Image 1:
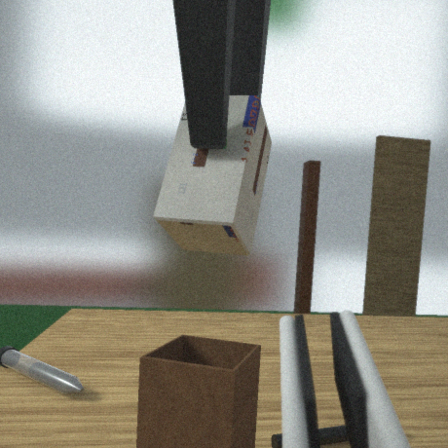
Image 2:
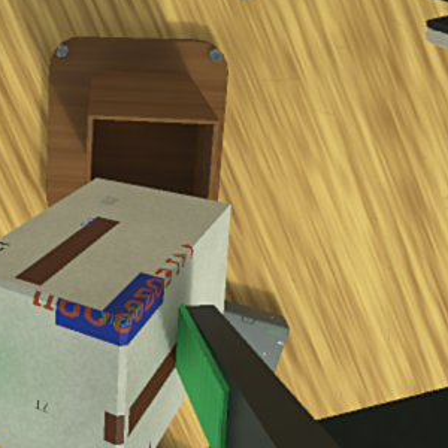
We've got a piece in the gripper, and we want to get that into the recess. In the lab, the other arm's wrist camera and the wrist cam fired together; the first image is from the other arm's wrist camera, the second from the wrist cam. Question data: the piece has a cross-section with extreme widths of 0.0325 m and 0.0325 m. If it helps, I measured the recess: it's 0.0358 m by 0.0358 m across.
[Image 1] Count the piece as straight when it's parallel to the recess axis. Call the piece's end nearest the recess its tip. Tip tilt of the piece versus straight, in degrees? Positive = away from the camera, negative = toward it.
-23°
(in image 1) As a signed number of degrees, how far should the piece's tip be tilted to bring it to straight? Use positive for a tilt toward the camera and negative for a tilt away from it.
-23°
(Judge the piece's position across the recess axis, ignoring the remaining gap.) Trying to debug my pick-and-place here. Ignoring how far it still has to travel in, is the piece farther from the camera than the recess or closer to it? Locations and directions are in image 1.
Farther
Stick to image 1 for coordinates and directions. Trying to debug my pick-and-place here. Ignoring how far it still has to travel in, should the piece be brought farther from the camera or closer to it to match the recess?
Closer
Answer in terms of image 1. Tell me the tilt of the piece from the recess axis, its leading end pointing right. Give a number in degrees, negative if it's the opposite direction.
-9
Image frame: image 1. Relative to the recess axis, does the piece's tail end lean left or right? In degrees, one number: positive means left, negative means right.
-9
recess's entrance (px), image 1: x=205, y=350
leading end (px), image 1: x=204, y=238
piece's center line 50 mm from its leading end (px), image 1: x=227, y=137
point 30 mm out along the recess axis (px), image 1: x=208, y=279
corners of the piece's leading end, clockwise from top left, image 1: x=155, y=220, x=230, y=225, x=247, y=255, x=183, y=249
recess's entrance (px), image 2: x=149, y=177
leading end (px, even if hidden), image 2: x=158, y=253
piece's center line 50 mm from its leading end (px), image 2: x=60, y=352
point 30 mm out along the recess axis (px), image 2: x=156, y=215
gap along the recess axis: 4.64 cm
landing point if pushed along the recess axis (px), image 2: x=147, y=186
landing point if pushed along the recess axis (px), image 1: x=199, y=349
